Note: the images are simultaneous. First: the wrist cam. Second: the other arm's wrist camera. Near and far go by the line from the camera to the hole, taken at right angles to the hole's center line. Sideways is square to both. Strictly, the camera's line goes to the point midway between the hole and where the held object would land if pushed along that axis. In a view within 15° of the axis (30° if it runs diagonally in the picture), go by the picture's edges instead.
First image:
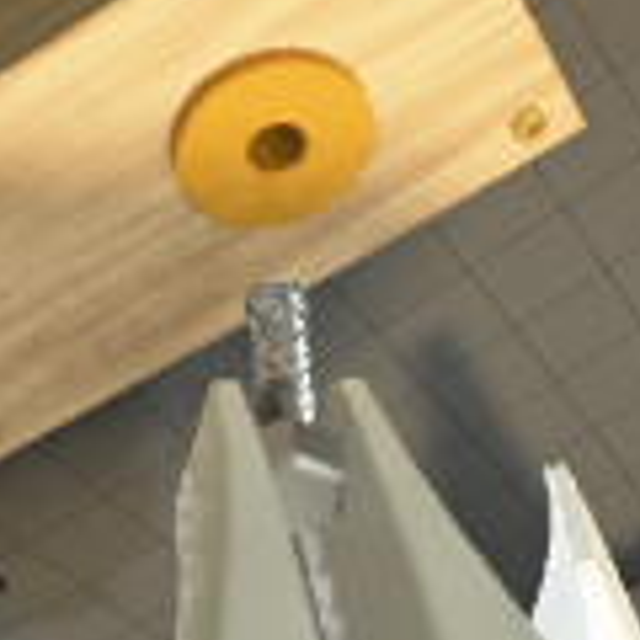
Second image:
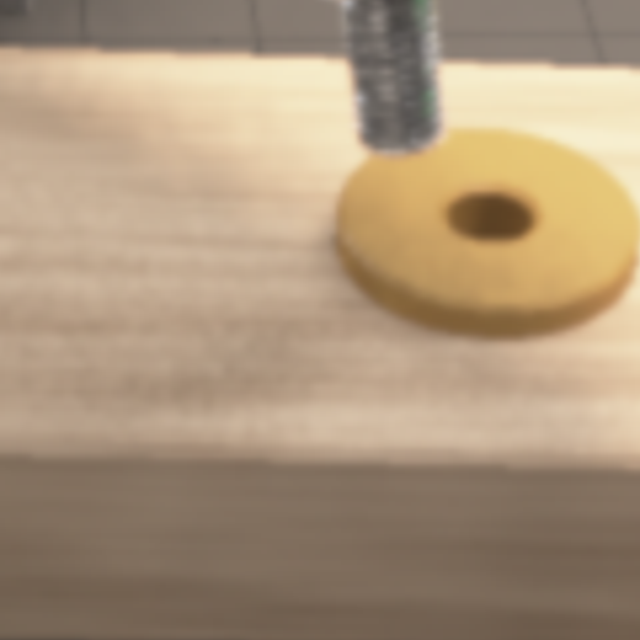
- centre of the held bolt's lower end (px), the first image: [275, 297]
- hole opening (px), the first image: [277, 151]
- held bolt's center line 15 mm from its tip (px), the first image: [284, 409]
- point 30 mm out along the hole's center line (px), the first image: [363, 369]
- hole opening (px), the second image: [490, 211]
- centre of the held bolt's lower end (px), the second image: [401, 136]
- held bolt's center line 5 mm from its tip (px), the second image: [394, 66]
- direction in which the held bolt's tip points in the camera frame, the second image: [0.07, 0.82, 0.57]
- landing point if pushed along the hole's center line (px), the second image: [391, 269]
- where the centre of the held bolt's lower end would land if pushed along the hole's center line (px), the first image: [249, 225]
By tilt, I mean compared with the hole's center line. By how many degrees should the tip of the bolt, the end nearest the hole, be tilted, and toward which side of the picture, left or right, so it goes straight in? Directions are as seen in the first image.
9° to the left
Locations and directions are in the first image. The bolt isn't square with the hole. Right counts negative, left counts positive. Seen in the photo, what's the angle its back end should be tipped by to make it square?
-9°
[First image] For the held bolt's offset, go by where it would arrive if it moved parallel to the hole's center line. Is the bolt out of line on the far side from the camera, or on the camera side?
On the far side from the camera, 8 mm.
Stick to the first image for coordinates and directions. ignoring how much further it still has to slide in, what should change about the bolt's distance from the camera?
make it closer
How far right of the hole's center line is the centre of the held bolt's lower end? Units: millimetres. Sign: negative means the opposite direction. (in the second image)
-6
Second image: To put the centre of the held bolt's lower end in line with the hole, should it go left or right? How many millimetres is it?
6 mm right
